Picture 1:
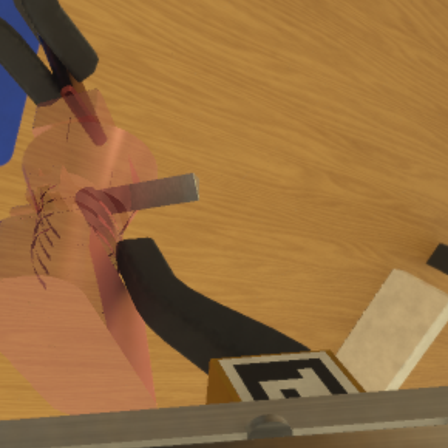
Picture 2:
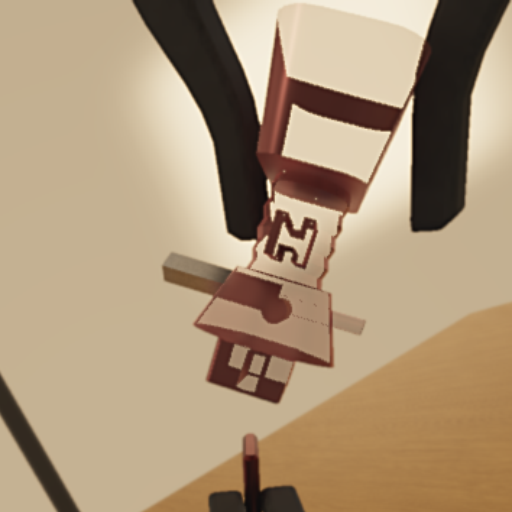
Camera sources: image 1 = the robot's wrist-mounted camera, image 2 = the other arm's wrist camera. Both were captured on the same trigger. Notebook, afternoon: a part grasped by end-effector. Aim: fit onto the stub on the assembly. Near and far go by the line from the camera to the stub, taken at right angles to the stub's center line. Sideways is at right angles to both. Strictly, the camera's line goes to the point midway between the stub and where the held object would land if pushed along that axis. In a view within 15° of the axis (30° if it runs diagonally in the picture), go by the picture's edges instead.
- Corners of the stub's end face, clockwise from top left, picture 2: (246, 433), (253, 433), (254, 454), (246, 454)
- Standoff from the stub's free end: 13.5 mm
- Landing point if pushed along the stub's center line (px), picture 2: (253, 445)
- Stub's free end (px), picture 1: (85, 119)
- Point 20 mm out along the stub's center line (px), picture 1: (105, 167)
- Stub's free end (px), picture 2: (250, 443)
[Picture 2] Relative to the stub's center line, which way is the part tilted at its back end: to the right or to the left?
Right
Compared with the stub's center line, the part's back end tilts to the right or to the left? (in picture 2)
Right
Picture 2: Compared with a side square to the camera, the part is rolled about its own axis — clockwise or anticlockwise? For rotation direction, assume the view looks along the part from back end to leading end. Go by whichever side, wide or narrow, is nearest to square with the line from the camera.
Clockwise
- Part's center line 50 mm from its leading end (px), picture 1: (67, 336)
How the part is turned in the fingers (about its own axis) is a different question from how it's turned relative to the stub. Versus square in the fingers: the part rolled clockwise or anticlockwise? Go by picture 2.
Anticlockwise
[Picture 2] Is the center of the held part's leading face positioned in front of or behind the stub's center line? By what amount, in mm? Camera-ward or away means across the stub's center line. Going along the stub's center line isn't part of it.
In front, 2.0 mm
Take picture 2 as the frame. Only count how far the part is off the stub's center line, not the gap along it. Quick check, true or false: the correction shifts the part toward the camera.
False
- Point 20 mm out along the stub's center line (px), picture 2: (245, 350)
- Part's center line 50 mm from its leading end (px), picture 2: (337, 111)
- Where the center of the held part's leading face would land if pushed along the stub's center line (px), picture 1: (79, 115)
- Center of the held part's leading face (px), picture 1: (91, 146)
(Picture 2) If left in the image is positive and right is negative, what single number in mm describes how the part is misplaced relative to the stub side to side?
-0.7 mm
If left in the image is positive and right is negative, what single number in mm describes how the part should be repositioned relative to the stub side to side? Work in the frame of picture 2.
+0.7 mm
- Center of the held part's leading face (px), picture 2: (250, 382)
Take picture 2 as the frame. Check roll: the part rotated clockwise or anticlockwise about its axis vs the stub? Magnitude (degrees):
Clockwise, 7°
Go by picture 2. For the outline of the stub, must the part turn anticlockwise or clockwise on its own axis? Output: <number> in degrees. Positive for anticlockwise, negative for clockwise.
+7
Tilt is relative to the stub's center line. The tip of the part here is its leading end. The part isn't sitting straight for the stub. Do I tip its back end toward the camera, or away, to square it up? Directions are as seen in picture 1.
Toward
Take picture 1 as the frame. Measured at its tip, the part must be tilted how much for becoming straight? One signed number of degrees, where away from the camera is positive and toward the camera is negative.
+4°
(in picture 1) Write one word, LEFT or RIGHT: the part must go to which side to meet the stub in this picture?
RIGHT
